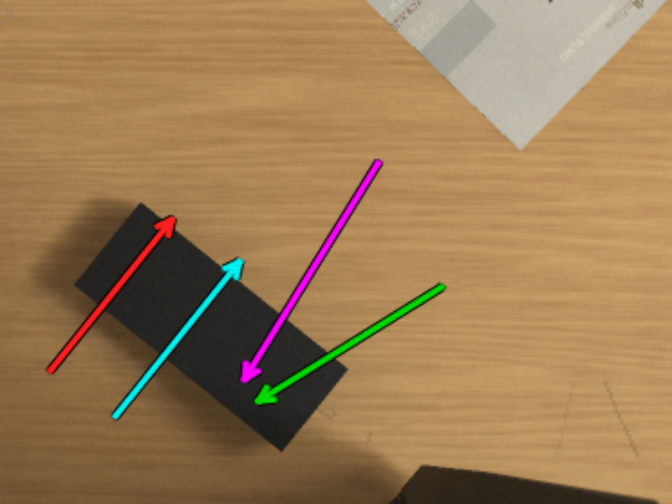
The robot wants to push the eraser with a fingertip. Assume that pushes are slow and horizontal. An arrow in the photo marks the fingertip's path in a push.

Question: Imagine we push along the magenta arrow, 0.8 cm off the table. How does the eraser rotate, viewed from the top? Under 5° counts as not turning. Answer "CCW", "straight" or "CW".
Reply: CW
